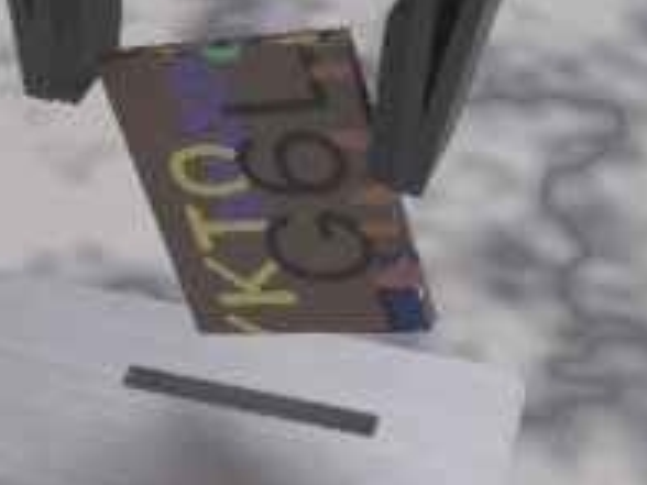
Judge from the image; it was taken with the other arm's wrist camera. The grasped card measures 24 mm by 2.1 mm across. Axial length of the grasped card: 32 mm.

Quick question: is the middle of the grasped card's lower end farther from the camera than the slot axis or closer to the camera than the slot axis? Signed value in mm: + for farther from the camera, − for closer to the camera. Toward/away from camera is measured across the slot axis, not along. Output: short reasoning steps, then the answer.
Lower end at (315, 328), slot at (249, 400)
Gap along the axis ≈ 9.0 mm
Pushed straight in, it lands at (307, 397)
Its miss has a component of 9.2 px farther from the camera
Scale that way ≈ 6.85 px/mm
Offset = 9.2 / 6.85 = 1.3 mm
Answer: 1.3

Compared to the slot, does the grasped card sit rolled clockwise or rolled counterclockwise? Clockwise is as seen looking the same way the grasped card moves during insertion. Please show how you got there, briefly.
Across its lower end, its midline runs from (203, 329) to (435, 326)
Matched to the slot, that would run from (199, 339) to (438, 316)
So it's rolled about 7° clockwise
Answer: Clockwise

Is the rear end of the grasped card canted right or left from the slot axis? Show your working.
Lower end at (315, 328)
30 mm back along its center line: (224, 63)
If it were straight, that would be at (348, 63)
The difference has a component of 124.2 px left
At about 11.57 px/mm, that's 124.2 / 11.57 = 10.7 mm
Its rear end leans asin(10.7 / 30) = 21° that way, so its lower end points right
Answer: Left

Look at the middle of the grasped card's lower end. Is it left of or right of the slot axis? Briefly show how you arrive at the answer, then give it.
Lower end at (315, 328), slot at (249, 400)
Gap along the axis ≈ 9.0 mm
Pushed straight in, it lands at (307, 397)
Its miss has a component of 57.4 px right
Scale that way ≈ 10.23 px/mm
Offset = 57.4 / 10.23 = 5.6 mm
Answer: Right

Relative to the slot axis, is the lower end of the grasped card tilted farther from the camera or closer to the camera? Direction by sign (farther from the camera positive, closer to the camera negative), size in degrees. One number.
-3

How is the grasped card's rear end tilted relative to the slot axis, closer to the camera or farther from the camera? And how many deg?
3° farther

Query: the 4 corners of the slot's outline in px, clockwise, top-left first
(129, 363), (379, 415), (373, 438), (120, 385)

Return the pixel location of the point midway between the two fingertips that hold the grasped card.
(237, 114)

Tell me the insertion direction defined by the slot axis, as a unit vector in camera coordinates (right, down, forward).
[-0.01, 0.73, 0.68]

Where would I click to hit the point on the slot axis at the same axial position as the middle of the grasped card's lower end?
(256, 331)
